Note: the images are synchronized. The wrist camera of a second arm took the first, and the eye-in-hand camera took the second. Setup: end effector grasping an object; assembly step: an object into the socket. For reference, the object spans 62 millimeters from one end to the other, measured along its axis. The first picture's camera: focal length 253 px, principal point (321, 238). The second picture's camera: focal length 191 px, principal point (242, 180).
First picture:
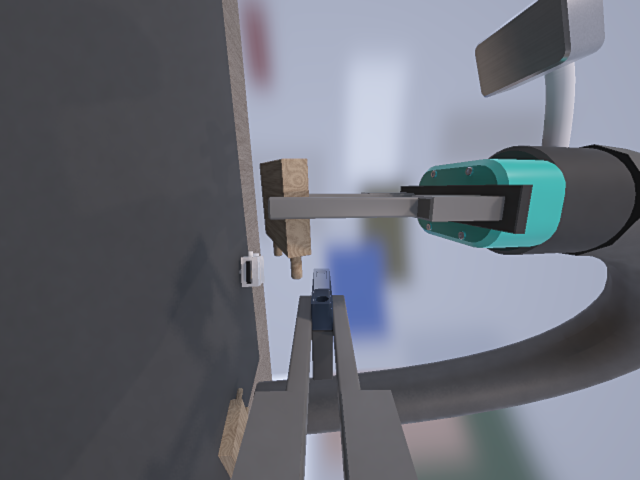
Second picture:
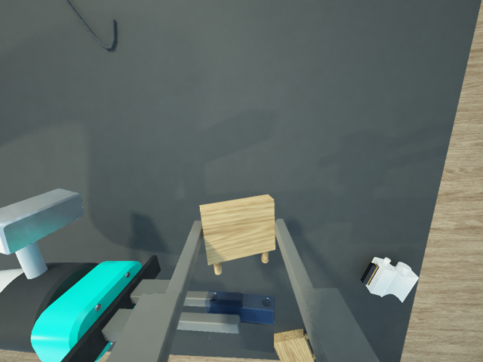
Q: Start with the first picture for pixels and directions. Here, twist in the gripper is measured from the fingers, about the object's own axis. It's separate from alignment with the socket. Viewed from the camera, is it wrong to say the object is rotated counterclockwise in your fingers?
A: No
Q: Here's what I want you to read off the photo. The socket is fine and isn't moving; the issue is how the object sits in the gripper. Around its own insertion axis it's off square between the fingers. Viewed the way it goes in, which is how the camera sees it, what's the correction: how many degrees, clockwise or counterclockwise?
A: 13 degrees clockwise
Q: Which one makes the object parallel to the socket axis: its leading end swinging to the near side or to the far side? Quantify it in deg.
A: Near side, 2°
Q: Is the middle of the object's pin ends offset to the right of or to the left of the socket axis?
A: Left
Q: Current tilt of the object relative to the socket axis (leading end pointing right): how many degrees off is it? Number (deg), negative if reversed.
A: 1
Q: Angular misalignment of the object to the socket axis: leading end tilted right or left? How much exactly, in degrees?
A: Right, 1°
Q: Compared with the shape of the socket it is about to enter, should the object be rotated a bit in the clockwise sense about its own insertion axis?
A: Yes
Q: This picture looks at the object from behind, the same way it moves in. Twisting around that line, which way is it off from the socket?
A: Counterclockwise.
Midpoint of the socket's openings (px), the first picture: (321, 283)
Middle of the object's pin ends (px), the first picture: (286, 265)
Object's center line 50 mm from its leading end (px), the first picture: (280, 183)
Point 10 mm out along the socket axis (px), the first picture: (321, 268)
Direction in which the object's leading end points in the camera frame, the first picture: [0.03, 0.96, 0.26]
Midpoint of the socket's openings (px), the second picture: (239, 299)
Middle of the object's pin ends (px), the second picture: (242, 266)
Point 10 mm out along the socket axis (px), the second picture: (239, 289)
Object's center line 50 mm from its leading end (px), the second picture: (238, 215)
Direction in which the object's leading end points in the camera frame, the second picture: [0.07, 0.96, 0.28]
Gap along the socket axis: 0.0126 m
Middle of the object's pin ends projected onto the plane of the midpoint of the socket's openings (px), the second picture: (243, 278)
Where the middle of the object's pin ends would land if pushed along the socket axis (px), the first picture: (287, 284)
